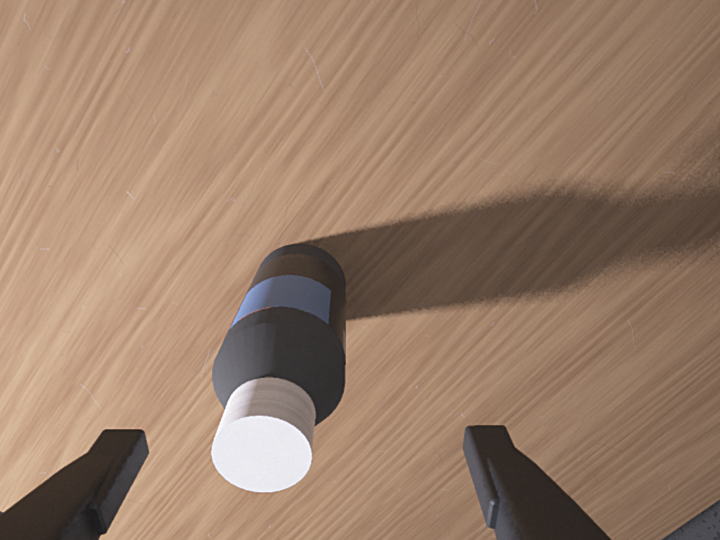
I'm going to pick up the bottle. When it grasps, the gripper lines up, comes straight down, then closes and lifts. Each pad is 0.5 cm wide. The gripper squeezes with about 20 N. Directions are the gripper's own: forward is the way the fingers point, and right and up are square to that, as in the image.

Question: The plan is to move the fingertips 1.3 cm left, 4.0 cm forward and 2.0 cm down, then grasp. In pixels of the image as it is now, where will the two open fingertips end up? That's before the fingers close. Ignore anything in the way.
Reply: (166, 401) and (392, 399)

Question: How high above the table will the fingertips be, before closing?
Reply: 8.7 cm

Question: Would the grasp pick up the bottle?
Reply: Yes.
